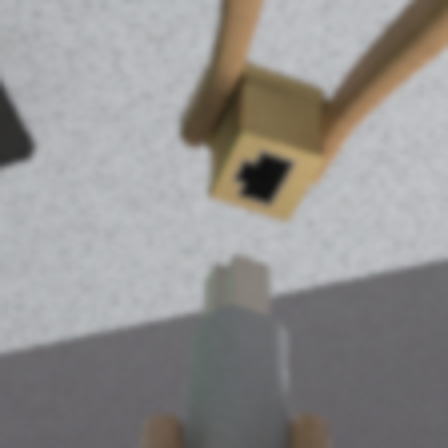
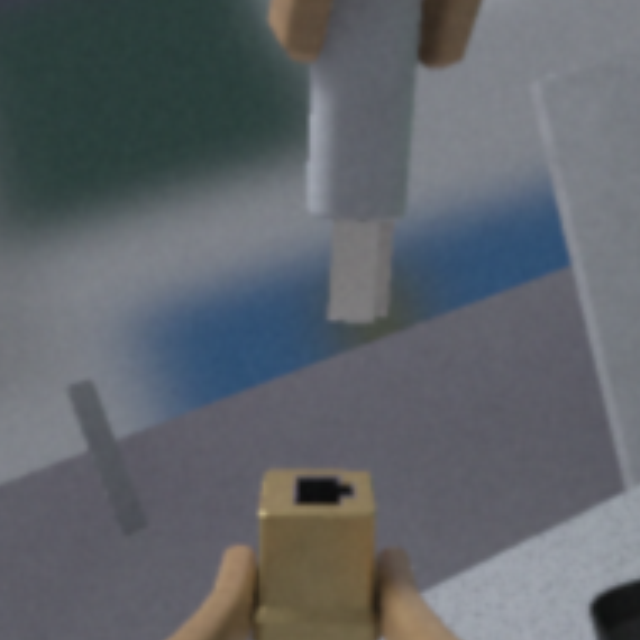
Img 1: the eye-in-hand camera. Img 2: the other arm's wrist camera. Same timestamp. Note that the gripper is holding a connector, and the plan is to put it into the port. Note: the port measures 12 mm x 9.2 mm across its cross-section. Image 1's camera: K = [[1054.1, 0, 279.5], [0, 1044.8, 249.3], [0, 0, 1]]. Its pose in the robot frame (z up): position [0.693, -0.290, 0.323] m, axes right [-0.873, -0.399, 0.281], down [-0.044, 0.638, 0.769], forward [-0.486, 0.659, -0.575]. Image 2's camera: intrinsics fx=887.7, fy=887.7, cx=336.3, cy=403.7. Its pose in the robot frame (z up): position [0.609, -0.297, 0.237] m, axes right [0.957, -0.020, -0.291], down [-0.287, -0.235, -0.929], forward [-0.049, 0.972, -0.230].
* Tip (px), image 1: (238, 280)
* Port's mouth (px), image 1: (266, 178)
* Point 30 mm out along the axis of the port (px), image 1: (268, 285)
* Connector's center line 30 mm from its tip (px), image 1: (236, 405)
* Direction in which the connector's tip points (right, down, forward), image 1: [-0.02, -0.63, 0.78]
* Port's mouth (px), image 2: (317, 490)
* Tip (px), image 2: (351, 311)
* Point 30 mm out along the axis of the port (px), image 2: (319, 306)
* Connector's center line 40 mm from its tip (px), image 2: (366, 31)
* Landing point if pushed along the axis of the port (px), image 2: (347, 485)
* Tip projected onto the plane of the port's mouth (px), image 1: (239, 178)
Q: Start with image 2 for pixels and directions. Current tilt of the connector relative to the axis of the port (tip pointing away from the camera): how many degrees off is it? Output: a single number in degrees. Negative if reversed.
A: 4
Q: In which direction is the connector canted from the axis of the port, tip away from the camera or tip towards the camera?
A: Away
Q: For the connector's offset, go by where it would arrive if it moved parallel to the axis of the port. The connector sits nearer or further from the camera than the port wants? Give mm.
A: Further, 2.1 mm.
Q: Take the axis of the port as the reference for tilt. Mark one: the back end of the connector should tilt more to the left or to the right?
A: left
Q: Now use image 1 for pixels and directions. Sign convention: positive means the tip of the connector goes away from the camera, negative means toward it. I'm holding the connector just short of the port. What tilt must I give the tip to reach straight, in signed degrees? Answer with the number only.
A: -4
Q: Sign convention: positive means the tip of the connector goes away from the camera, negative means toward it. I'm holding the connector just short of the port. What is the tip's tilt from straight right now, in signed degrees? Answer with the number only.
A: 4
